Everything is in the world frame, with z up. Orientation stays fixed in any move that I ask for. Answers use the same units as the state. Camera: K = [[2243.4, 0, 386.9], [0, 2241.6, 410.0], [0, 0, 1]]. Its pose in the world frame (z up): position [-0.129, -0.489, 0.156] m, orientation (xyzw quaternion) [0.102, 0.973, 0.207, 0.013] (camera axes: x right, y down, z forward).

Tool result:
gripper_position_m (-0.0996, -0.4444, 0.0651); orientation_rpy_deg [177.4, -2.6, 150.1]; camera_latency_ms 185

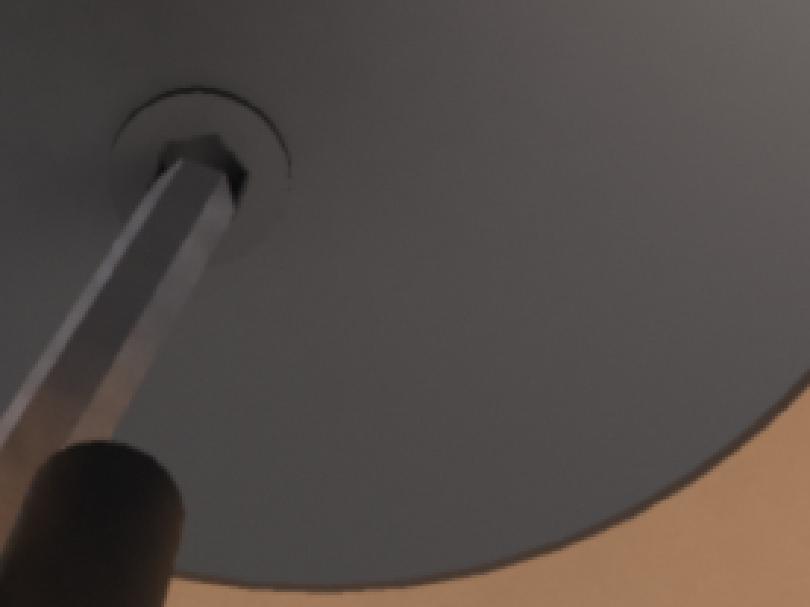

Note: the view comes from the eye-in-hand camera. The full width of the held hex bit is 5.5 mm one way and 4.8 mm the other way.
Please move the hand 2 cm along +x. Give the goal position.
(-0.0796, -0.4444, 0.0651)
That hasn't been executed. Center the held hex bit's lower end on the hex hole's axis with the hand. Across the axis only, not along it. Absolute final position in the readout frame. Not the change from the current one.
(-0.0997, -0.4445, 0.0651)
